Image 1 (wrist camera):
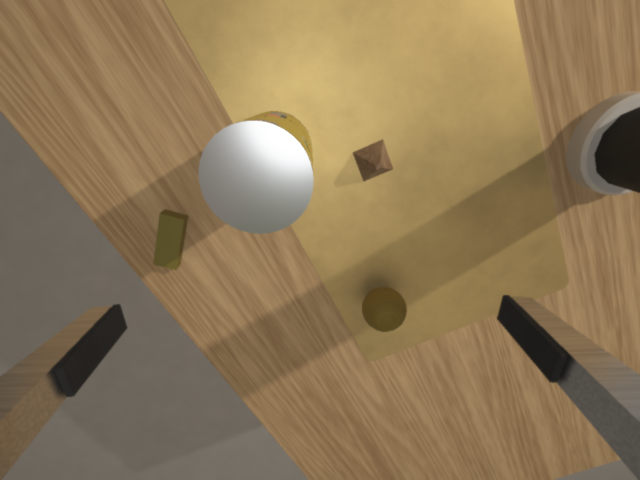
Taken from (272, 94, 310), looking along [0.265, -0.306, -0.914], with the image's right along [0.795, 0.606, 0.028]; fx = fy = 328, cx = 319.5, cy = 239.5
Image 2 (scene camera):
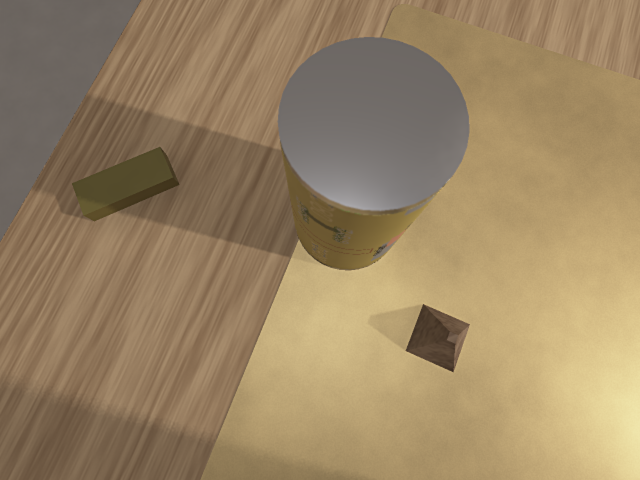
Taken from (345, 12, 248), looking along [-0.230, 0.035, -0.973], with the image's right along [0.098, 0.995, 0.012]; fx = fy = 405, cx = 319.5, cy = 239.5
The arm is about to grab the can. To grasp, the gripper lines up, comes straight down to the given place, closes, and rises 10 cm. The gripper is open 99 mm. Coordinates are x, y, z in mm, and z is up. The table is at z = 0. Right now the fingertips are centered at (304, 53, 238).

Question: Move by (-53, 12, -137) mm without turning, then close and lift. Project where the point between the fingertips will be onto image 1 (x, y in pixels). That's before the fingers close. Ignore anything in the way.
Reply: (252, 114)

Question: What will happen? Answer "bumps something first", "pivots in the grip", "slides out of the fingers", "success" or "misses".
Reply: slides out of the fingers
